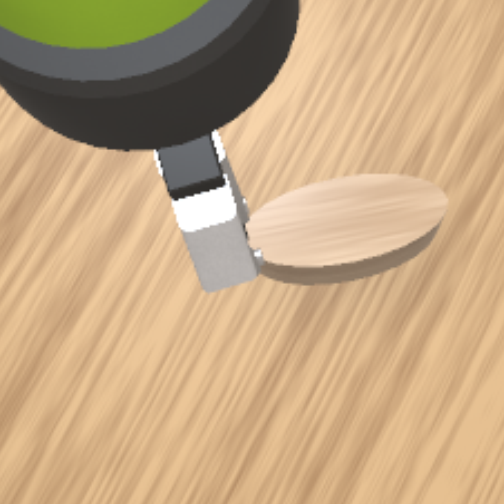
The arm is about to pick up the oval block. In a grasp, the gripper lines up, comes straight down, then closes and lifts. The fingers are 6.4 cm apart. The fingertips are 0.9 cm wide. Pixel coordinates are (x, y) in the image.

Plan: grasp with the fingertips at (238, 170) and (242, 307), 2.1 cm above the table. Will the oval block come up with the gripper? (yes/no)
no
